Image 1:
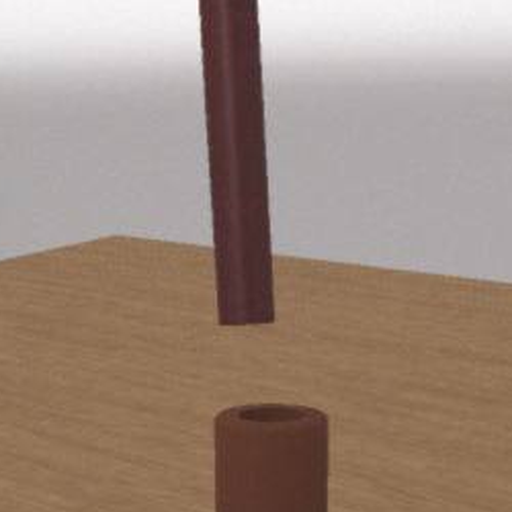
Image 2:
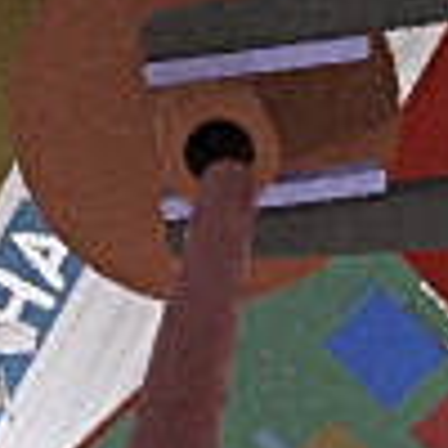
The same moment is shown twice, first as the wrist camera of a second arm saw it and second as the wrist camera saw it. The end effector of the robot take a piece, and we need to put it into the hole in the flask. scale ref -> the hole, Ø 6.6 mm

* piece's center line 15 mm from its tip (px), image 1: [237, 162]
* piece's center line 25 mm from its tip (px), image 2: [216, 247]
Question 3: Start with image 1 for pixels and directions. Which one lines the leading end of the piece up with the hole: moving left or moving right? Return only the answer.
right
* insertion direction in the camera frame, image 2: [0.01, -0.19, 0.98]
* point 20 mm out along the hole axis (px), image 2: [228, 178]
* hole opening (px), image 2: [219, 153]
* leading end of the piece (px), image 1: [247, 323]
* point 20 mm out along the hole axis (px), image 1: [271, 205]
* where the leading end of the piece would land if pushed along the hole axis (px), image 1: [247, 415]
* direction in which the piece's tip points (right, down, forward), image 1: [0.05, 0.98, 0.19]
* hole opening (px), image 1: [271, 414]
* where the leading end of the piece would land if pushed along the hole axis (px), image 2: [225, 178]
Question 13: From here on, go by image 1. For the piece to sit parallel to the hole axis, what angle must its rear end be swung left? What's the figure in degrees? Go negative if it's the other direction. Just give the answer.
-3
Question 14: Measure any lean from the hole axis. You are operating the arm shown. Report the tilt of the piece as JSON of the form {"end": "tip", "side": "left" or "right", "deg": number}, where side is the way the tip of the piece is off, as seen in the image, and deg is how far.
{"end": "tip", "side": "right", "deg": 3}
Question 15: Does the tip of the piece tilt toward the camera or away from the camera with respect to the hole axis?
toward
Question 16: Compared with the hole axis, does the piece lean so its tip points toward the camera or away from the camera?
toward
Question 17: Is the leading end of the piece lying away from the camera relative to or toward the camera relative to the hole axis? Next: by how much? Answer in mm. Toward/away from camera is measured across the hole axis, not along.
toward, 0.2 mm
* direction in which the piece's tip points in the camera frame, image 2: [0.09, -0.25, 0.96]
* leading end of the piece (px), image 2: [229, 189]
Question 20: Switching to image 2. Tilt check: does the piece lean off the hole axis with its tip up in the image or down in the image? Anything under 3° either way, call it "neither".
up
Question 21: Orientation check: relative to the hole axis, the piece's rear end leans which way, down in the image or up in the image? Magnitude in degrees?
down, 4°
